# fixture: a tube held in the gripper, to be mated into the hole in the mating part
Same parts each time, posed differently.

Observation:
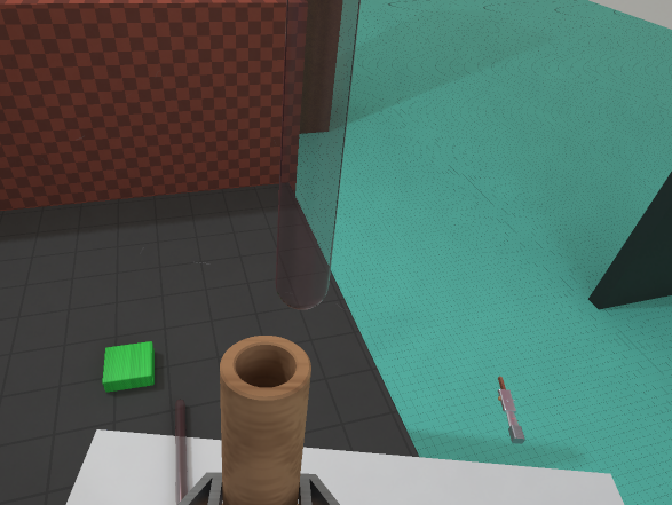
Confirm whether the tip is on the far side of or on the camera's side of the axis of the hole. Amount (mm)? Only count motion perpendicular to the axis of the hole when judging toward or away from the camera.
2.0 mm to the far side

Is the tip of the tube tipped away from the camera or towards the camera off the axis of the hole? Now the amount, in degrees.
2° away

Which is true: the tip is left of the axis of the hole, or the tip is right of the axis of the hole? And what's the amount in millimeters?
5.0 mm right

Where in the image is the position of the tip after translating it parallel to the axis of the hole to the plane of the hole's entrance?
(296, 356)

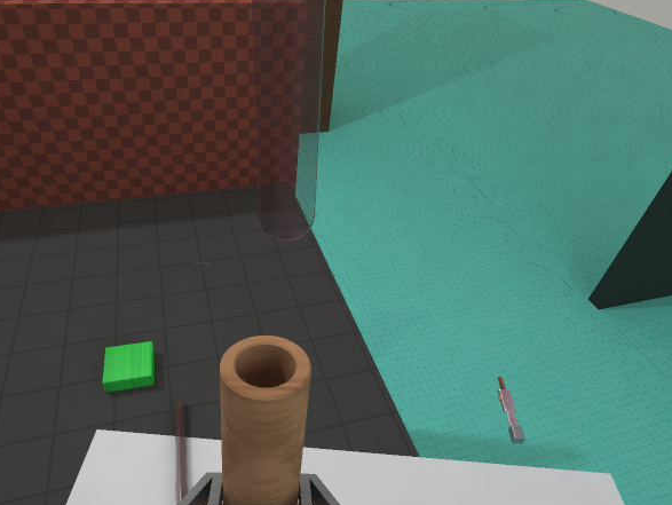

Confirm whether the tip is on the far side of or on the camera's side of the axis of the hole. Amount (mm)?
4.1 mm to the far side

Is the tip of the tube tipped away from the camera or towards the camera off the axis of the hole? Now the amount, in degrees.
8° away

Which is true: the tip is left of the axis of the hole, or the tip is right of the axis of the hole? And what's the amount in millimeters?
2.3 mm right

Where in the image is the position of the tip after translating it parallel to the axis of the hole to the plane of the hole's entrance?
(280, 347)

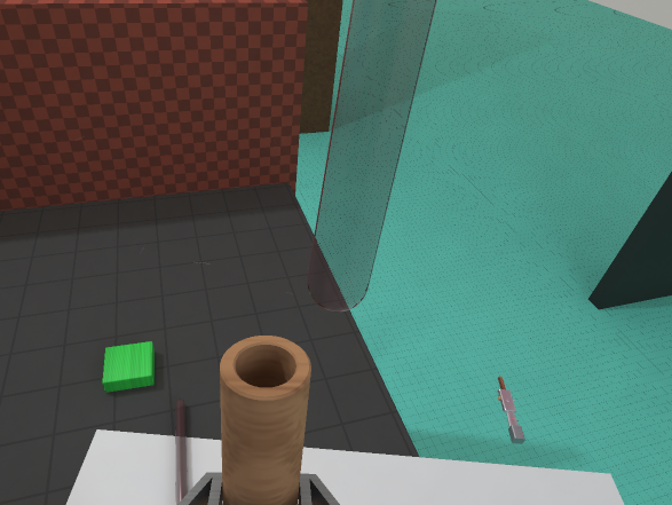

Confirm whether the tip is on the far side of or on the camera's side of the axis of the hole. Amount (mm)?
5.8 mm to the camera's side

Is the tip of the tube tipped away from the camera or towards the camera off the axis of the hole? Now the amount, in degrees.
1° towards

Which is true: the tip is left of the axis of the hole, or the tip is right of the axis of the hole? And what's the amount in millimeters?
9.3 mm right

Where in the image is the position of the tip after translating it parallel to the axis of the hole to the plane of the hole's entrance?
(322, 394)

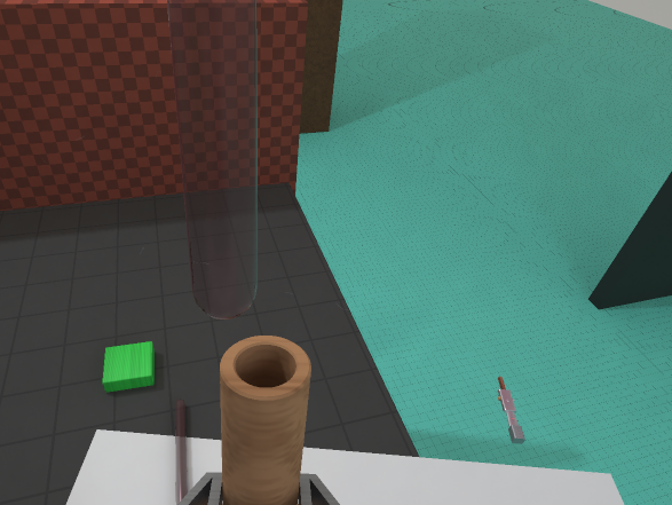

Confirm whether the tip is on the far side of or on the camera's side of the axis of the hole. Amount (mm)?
7.9 mm to the camera's side

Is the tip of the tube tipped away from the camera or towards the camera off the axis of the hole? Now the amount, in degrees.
1° away

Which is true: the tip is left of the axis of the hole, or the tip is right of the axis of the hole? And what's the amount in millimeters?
6.0 mm left

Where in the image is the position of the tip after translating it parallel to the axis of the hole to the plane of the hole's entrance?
(227, 401)

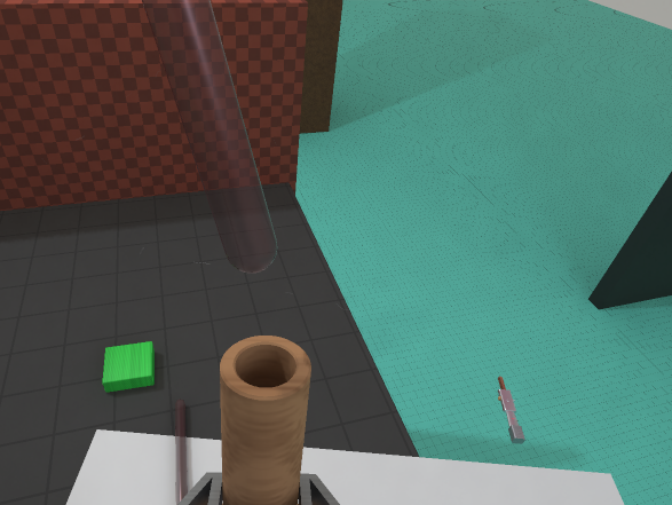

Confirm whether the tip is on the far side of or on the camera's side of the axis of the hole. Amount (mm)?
5.3 mm to the far side

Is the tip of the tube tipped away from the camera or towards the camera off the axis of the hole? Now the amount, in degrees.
6° towards

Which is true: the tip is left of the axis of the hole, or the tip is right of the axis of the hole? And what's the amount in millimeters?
1.8 mm left

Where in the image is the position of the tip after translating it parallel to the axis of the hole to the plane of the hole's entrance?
(256, 341)

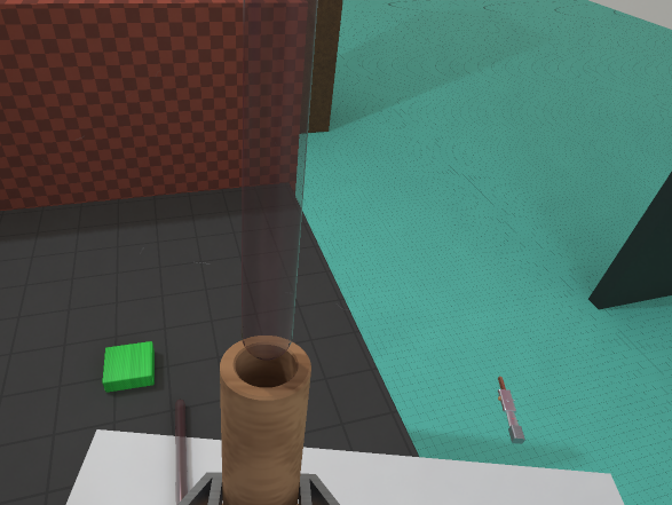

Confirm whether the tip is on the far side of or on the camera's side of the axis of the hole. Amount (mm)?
0.0 mm

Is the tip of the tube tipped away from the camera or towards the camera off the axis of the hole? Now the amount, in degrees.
0°

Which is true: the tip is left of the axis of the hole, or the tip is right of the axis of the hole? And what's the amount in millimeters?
0.0 mm

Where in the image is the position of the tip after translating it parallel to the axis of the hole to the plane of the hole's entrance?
(265, 363)

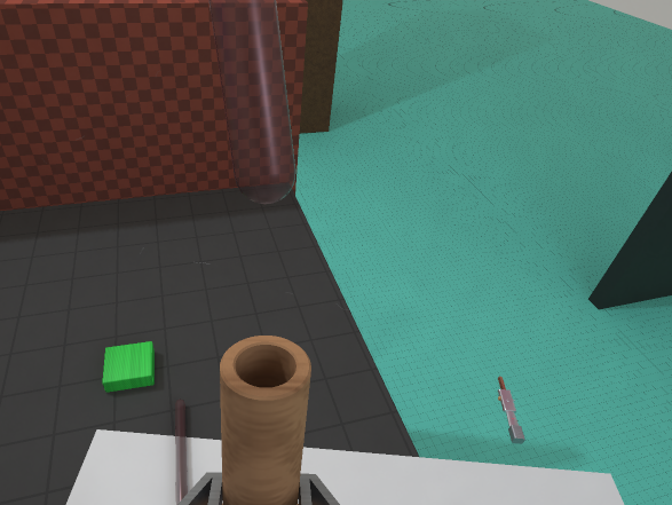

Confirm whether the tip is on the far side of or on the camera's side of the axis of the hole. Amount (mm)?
0.2 mm to the camera's side

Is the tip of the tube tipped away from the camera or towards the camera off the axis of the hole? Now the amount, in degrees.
17° towards

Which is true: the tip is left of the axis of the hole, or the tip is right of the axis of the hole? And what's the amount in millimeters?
0.5 mm left

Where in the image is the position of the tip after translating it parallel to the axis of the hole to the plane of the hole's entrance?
(263, 364)
